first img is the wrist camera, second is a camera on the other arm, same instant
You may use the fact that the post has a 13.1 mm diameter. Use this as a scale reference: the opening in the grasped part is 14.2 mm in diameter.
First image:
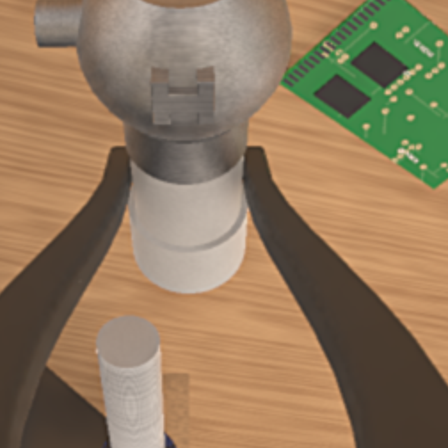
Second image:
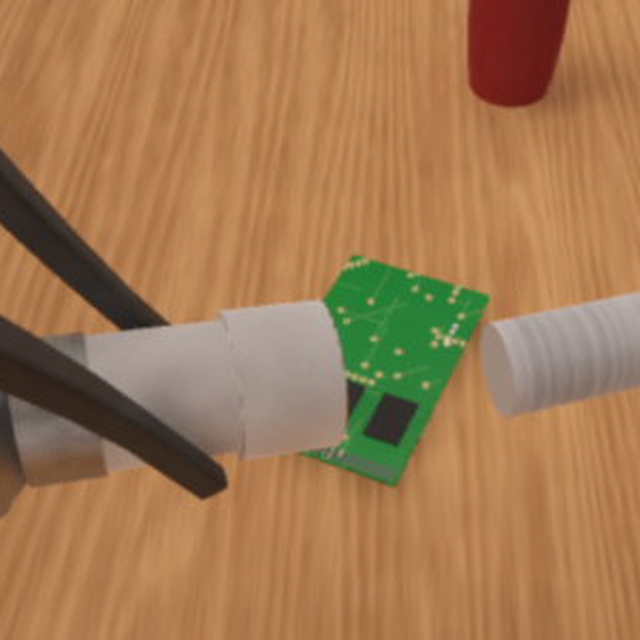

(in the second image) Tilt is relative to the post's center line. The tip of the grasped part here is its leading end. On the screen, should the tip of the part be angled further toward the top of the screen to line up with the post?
Yes
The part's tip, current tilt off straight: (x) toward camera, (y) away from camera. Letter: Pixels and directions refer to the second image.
y
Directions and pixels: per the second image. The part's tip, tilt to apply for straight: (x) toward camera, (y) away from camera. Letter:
x
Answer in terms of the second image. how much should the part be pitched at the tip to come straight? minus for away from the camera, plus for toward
+6°
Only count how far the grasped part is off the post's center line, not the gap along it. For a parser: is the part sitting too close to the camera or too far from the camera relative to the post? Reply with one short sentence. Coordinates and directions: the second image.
It is too far from the camera.
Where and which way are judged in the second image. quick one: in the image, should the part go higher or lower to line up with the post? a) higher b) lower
b
